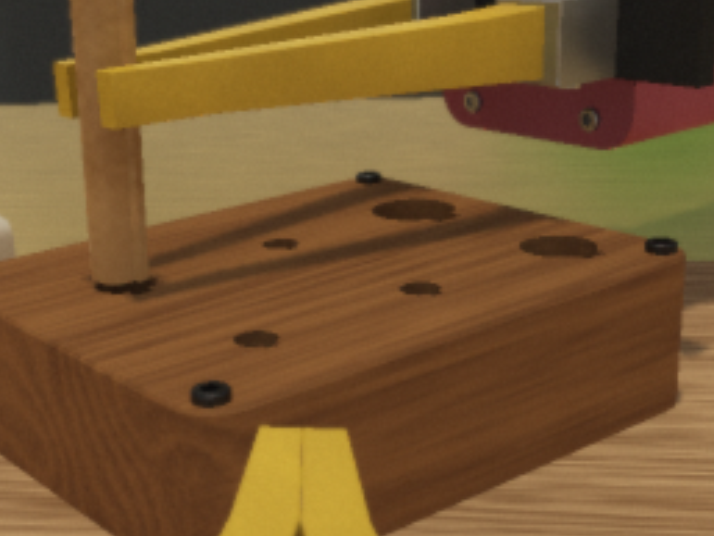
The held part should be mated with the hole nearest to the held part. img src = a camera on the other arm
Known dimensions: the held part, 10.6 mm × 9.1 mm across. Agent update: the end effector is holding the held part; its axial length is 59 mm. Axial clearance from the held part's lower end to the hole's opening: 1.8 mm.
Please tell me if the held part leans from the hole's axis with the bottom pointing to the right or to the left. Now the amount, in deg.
left, 2 deg
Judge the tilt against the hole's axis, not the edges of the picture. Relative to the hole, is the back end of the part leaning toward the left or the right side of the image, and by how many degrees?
Toward the right side, 2 degrees
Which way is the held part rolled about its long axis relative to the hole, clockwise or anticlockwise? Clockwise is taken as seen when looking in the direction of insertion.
anticlockwise
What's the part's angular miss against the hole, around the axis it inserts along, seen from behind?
28 degrees counterclockwise
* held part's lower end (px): (117, 276)
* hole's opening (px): (126, 284)
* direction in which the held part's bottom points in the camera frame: [0.01, 0.91, 0.42]
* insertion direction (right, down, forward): [0.05, 0.93, 0.37]
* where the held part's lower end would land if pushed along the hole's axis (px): (118, 285)
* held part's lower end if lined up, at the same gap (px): (125, 274)
